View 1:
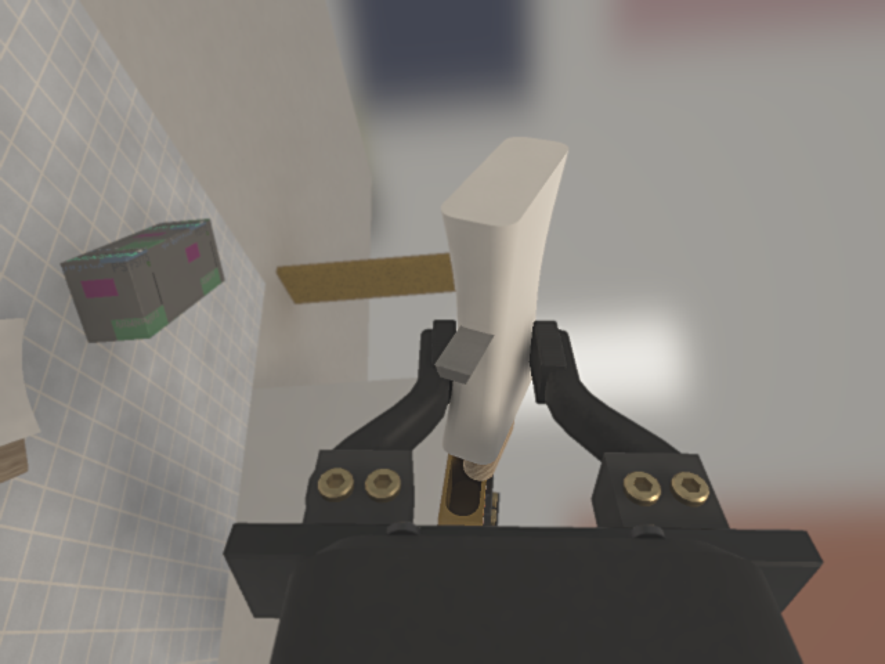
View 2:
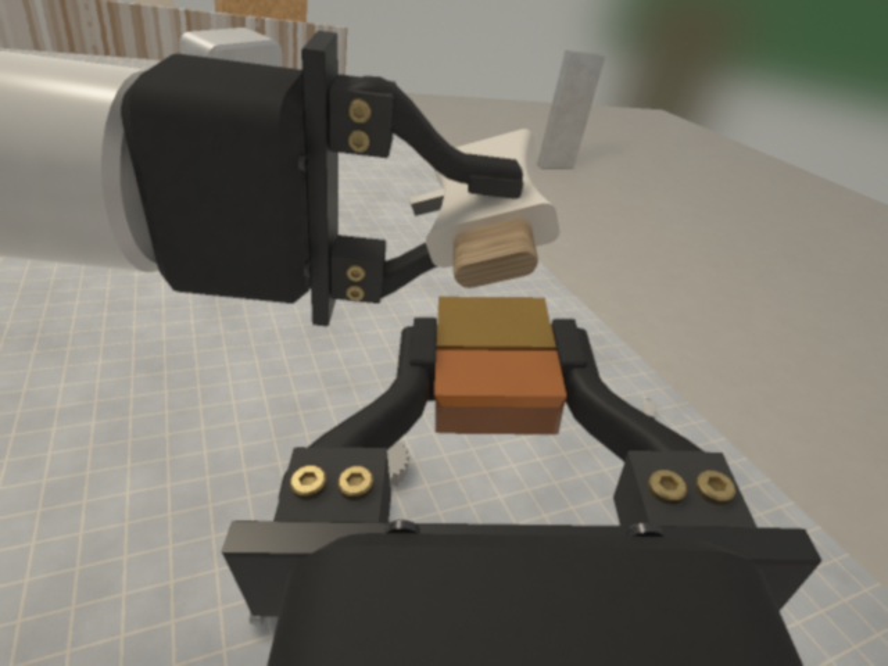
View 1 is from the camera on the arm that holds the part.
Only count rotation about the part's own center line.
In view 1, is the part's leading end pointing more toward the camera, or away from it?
Away
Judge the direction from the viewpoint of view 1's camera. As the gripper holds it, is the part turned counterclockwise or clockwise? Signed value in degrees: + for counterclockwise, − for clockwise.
-23
